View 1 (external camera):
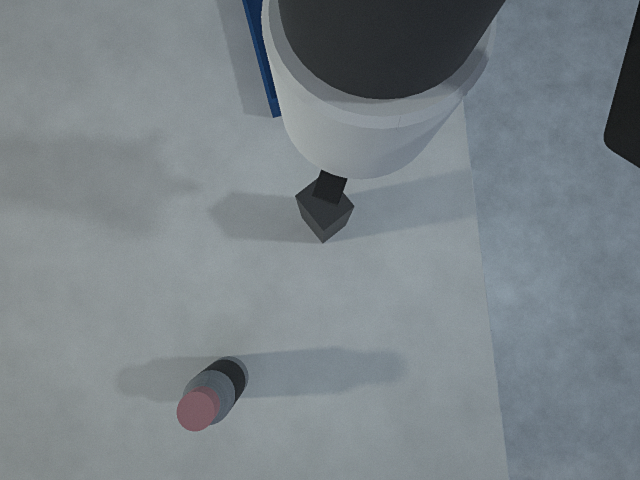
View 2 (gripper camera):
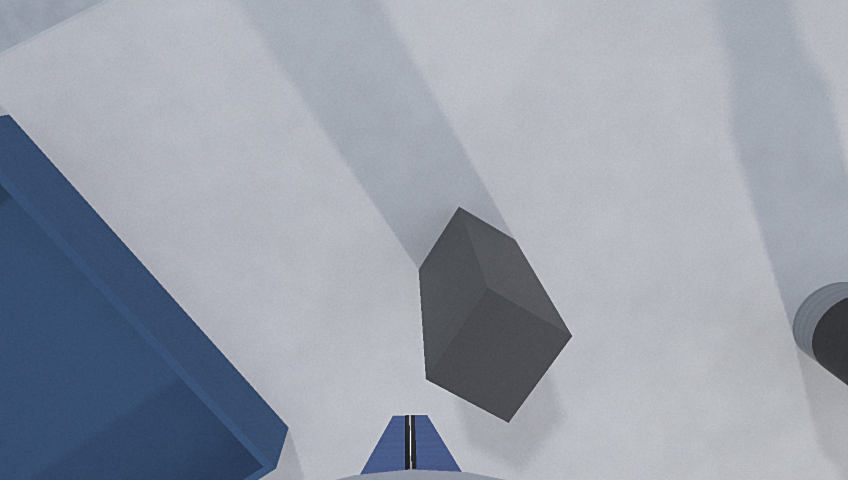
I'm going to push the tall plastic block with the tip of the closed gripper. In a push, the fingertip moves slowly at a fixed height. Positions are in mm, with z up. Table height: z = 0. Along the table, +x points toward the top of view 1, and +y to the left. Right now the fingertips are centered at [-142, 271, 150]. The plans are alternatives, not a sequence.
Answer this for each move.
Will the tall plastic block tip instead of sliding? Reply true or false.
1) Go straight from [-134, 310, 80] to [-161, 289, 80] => true
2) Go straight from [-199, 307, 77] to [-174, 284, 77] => true
